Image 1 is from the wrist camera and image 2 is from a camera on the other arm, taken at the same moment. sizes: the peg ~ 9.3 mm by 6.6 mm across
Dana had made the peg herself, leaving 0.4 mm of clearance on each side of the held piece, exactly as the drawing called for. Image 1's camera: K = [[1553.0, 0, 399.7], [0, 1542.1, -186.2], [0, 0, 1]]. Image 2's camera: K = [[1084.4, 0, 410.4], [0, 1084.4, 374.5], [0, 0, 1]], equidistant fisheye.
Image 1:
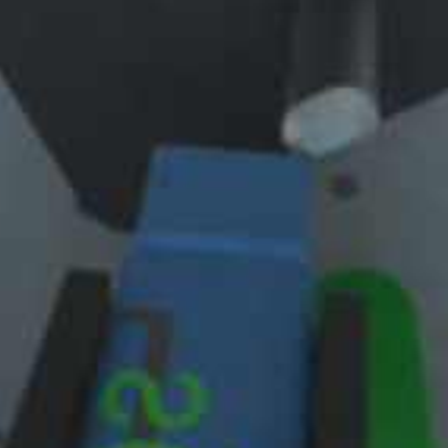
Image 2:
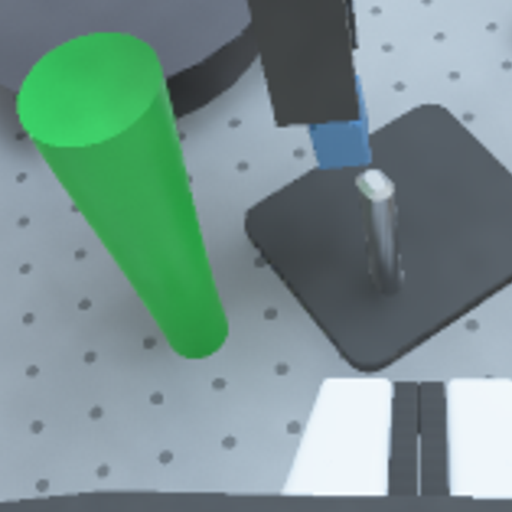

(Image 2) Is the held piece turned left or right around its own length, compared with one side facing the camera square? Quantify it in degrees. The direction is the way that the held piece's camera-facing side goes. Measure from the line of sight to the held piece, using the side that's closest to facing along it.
Left, 10°

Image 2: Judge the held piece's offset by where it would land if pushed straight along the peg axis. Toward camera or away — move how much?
9.3 mm toward the camera.

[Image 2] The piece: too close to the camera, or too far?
Too far

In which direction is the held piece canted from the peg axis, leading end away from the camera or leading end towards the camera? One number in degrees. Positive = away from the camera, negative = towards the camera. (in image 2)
1

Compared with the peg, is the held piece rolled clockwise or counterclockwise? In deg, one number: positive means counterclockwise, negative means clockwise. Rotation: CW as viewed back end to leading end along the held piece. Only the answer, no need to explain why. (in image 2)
-33

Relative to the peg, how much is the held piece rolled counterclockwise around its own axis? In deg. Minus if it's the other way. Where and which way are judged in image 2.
-33
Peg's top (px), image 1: (330, 132)
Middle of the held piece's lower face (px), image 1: (227, 204)
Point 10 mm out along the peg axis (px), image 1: (327, 182)
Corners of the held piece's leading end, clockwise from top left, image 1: (154, 142), (310, 155), (298, 264), (146, 252)
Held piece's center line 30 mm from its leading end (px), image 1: (200, 417)
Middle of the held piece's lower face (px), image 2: (343, 142)
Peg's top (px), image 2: (374, 180)
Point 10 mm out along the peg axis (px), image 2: (371, 153)
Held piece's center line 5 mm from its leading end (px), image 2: (340, 129)
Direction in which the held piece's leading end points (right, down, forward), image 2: [0.09, 0.41, 0.91]
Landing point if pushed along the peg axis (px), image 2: (345, 151)
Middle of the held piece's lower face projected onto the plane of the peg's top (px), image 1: (230, 186)

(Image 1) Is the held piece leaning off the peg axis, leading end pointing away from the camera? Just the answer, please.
No

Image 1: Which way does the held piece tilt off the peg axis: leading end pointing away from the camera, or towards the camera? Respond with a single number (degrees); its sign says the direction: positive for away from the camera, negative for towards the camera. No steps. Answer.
-3
